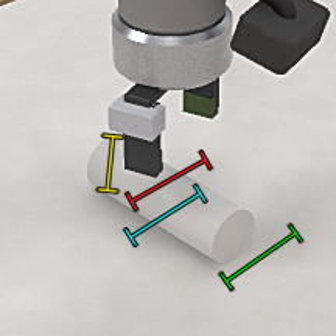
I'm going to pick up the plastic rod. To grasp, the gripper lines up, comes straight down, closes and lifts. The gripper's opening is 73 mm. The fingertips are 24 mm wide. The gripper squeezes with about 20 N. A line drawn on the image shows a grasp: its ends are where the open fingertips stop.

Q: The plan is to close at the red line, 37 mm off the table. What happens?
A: It slips out of the fingers as they lift.
